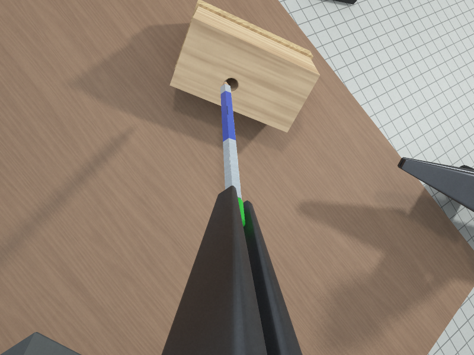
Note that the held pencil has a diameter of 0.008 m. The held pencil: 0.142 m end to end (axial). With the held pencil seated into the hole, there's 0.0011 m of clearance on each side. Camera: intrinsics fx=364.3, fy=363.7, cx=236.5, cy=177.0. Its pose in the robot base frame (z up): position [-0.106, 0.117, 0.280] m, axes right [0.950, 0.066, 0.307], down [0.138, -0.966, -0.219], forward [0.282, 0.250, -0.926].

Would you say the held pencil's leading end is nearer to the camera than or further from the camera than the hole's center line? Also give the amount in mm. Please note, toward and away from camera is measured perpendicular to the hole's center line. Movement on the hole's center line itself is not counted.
Nearer, 5.2 mm
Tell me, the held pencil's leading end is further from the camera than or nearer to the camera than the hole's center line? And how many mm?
Nearer, 5.2 mm
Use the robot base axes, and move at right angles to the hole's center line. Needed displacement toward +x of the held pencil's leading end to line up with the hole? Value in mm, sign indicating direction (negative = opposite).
5.6
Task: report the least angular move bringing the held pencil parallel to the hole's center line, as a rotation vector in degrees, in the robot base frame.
[-3, -2, -4]
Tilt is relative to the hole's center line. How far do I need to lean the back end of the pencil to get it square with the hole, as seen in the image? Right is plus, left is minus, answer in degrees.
-3°
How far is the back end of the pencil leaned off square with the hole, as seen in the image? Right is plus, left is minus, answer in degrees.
3°
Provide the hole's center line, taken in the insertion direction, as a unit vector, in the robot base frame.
[0.15, 0.75, -0.64]
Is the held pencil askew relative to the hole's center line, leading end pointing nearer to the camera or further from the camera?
Nearer
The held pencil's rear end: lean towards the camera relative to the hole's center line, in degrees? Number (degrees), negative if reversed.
-4
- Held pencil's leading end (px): [225, 81]
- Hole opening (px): [231, 85]
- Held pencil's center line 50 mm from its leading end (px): [227, 115]
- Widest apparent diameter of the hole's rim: 14 px
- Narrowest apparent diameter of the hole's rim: 13 px
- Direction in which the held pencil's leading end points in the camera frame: [-0.06, -0.63, 0.78]
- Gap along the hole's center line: 7.0 mm
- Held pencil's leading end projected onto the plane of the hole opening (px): [225, 77]
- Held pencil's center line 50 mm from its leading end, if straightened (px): [222, 109]
